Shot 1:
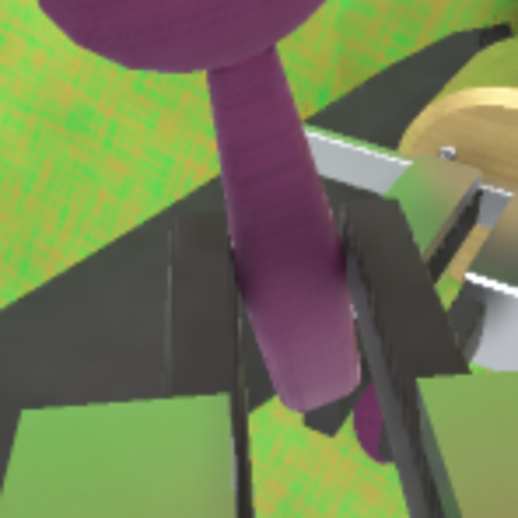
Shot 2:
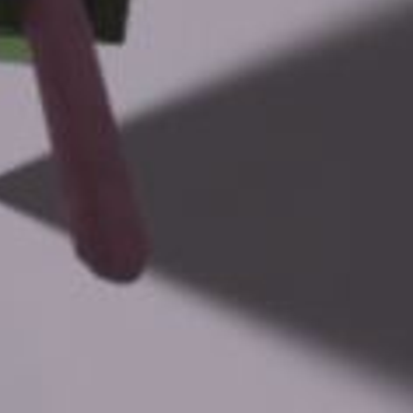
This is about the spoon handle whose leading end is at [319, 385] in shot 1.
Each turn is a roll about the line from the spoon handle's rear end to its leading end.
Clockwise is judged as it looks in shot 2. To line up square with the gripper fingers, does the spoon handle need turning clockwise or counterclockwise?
Counterclockwise

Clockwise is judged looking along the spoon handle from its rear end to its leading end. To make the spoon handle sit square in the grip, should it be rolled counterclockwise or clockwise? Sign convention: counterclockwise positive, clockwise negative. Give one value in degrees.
-16

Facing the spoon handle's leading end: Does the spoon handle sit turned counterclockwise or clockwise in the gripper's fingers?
Clockwise
